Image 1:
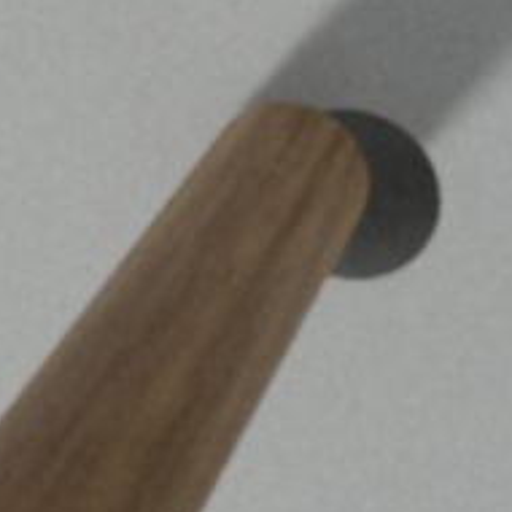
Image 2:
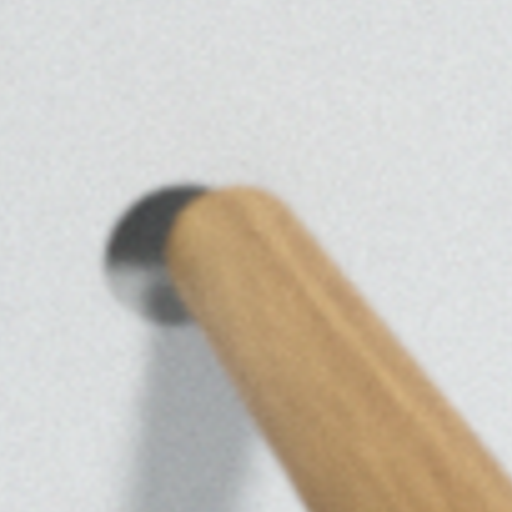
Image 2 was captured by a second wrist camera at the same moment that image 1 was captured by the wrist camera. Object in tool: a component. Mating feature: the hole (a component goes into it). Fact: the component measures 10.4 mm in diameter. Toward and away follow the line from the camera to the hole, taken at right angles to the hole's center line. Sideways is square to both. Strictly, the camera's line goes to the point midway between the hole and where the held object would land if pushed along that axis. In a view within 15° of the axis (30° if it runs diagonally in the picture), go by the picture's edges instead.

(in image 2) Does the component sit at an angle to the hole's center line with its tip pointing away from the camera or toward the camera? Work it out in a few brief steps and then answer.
If it were straight, the component would be seen about 24° from end-on
It's seen about 22° from end-on
Its rear end leans 24 - 22 = 2° toward the camera, so its tip points away from the camera
So: Away
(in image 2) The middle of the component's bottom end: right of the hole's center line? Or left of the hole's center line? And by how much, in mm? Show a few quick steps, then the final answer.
Tip at (231, 244), hole at (179, 255)
Gap along the axis ≈ 0.3 mm
Pushed straight in, it lands at (230, 243)
Its miss has a component of 50.0 px right
Scale that way ≈ 13.4 px/mm
Offset = 50.0 / 13.4 = 3.7 mm
So: Right, 3.7 mm
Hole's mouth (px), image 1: (349, 195)
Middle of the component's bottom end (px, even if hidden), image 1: (291, 171)
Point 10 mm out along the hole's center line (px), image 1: (323, 242)
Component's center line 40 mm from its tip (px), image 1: (135, 412)
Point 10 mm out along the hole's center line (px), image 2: (207, 304)
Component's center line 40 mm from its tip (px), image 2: (385, 467)
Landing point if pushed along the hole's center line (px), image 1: (292, 170)
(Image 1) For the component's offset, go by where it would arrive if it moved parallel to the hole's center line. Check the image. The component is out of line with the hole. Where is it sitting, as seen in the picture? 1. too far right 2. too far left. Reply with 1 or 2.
2
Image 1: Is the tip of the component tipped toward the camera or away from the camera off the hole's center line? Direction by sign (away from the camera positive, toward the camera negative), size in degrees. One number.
-2
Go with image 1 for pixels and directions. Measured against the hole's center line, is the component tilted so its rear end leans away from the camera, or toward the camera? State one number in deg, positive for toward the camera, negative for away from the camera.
-2
